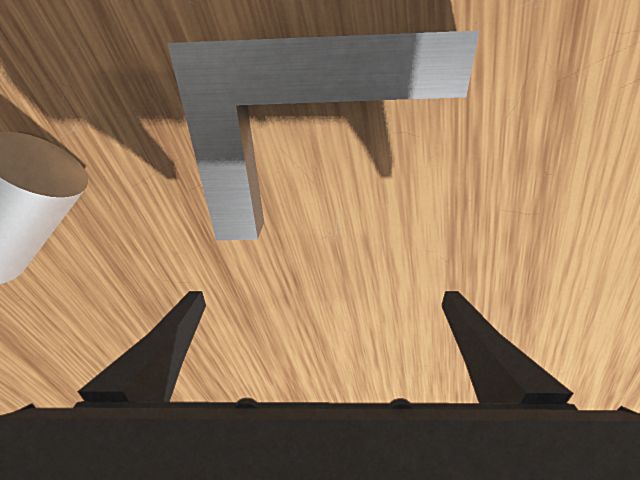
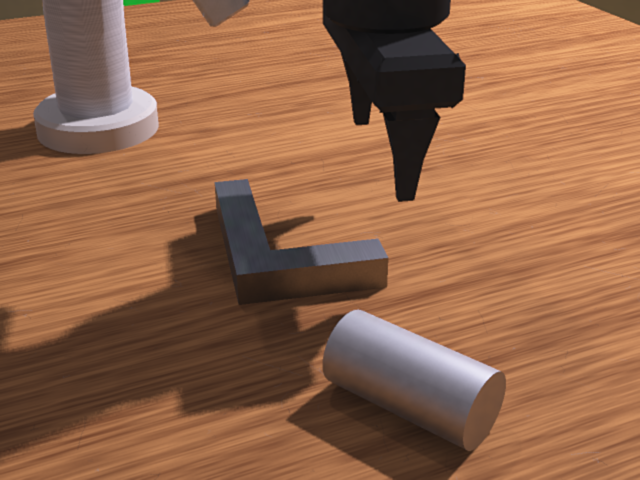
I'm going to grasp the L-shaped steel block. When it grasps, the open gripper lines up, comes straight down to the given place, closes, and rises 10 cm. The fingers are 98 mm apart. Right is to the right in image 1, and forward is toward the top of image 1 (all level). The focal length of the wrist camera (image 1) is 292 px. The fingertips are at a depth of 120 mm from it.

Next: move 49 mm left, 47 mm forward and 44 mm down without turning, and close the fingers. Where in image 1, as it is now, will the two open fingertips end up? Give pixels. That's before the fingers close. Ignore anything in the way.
(112, 155) and (324, 154)

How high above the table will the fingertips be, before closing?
8 mm

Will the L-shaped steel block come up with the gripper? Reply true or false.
true
